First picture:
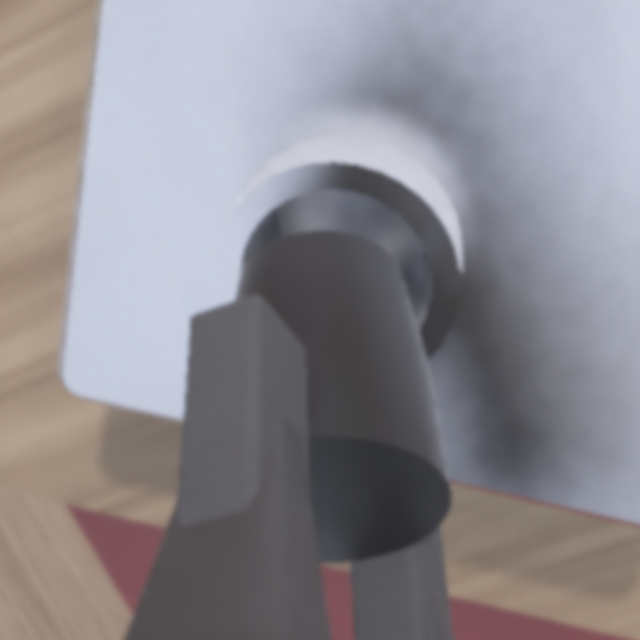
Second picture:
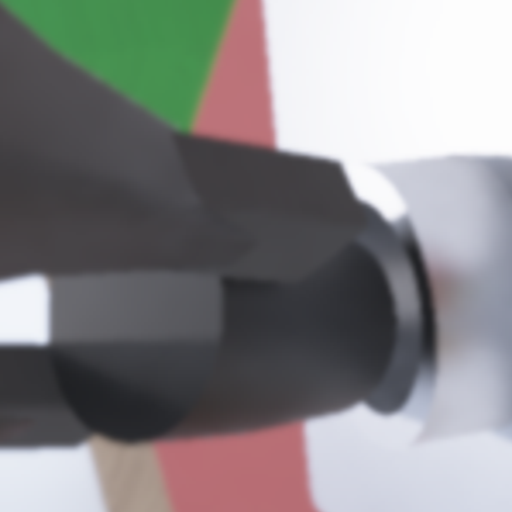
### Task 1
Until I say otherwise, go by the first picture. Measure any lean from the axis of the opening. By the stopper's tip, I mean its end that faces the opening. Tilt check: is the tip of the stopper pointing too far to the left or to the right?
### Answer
left
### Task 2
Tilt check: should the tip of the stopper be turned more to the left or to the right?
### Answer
right
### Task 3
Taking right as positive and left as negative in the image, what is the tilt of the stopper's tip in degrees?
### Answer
-15.0°
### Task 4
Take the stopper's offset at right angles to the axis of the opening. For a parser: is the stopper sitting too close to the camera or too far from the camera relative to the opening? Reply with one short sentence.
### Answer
It is too close to the camera.
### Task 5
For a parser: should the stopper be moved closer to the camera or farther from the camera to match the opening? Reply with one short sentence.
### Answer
It should be moved farther from the camera.
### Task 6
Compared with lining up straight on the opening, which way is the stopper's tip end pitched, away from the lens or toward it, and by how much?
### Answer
Toward the lens, 24.4°
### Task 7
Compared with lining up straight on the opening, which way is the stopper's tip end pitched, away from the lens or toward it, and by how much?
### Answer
Toward the lens, 24.4°
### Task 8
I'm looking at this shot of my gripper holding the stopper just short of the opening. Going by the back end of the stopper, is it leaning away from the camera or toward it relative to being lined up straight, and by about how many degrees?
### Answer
Away from the camera, 24.4°
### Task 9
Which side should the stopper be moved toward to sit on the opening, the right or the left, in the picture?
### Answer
right
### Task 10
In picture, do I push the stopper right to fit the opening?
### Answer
Yes
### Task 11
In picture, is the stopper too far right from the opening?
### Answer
No
